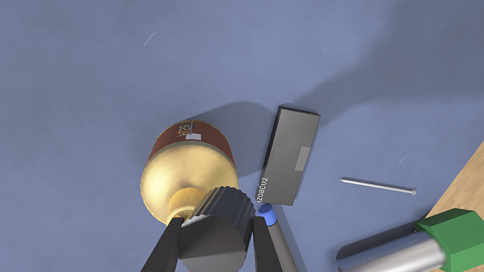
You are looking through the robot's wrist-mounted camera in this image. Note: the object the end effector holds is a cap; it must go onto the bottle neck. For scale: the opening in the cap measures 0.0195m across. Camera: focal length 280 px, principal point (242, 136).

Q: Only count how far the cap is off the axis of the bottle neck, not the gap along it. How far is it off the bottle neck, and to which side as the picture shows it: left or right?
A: 16 mm to the right
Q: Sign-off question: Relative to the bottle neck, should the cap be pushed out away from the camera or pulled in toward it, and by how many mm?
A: Out away from the camera, 7 mm
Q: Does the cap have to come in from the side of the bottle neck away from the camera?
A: No
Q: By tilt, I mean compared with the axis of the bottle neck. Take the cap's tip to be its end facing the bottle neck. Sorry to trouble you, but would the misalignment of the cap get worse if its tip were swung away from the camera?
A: Yes
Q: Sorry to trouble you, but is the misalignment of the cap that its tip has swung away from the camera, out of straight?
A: Yes
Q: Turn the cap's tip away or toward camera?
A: toward
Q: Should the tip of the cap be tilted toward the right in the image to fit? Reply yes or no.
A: no
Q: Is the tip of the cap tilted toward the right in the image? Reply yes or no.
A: yes
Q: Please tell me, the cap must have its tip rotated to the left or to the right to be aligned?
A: To the left.
